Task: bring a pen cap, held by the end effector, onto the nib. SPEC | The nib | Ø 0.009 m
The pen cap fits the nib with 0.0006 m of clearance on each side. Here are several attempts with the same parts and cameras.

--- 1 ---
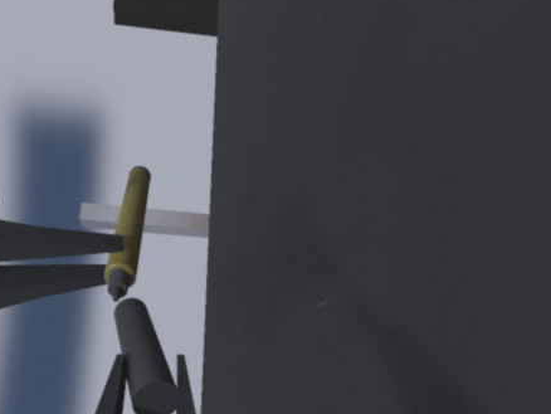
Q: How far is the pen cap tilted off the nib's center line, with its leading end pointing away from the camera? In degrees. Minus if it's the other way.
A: +16
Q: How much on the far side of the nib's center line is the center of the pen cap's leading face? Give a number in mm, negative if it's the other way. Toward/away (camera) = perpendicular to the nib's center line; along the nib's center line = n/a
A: +2

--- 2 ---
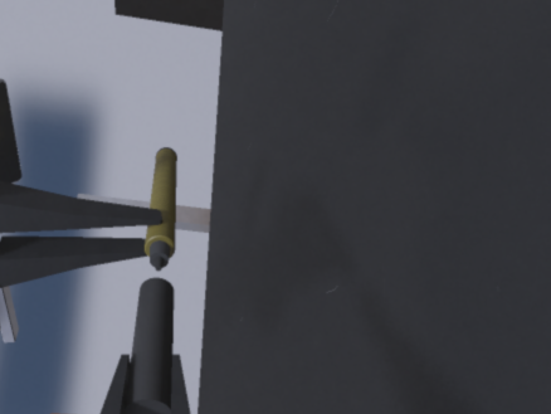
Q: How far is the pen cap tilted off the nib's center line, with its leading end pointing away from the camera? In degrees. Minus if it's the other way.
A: 0
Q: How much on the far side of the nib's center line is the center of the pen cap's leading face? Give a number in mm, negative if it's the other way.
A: 0

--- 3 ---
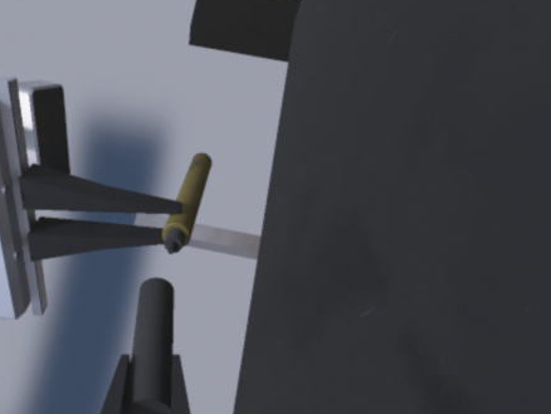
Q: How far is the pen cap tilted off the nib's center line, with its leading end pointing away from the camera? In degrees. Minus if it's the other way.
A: -1
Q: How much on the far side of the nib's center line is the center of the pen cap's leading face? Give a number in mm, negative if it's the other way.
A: 0

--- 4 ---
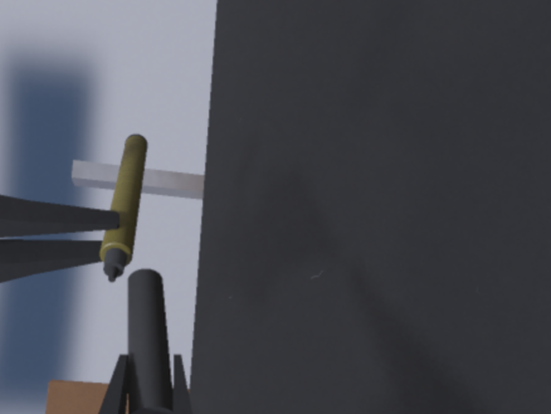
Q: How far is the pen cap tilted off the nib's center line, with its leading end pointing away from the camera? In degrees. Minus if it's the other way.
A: -2
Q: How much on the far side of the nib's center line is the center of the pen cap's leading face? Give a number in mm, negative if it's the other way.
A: -5

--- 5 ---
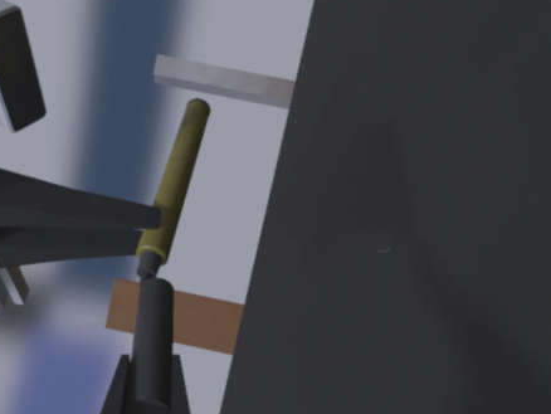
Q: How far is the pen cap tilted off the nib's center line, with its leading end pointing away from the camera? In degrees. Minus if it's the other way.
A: +19
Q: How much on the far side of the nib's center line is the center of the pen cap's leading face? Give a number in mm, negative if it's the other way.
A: -3

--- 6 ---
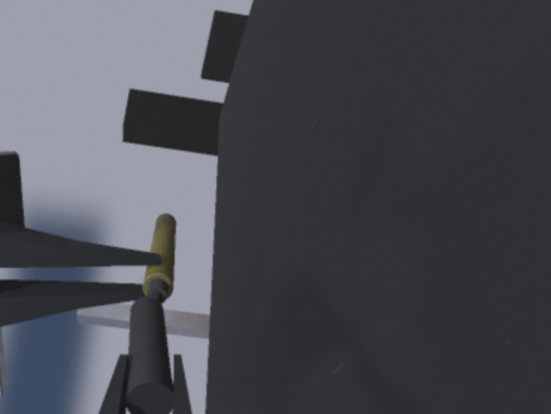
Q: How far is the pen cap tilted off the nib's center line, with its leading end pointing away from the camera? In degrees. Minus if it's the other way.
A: +1
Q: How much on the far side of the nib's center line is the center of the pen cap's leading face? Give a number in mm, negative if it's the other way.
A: +2

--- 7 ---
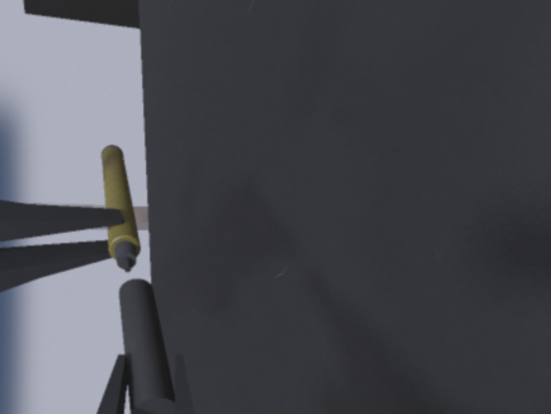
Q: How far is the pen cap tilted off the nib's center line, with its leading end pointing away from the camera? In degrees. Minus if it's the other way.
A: +1
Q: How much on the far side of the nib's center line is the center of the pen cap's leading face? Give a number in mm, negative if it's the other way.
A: +4

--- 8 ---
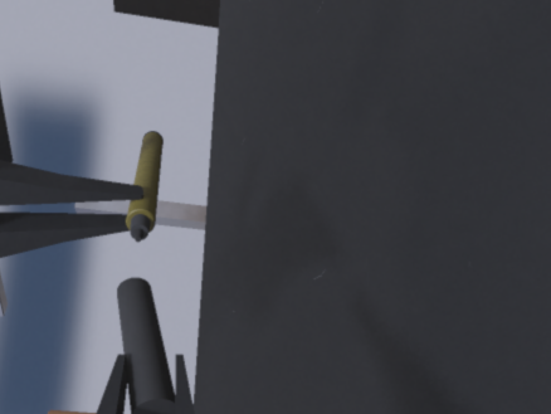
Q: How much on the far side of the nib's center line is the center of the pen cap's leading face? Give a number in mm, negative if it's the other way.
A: +5
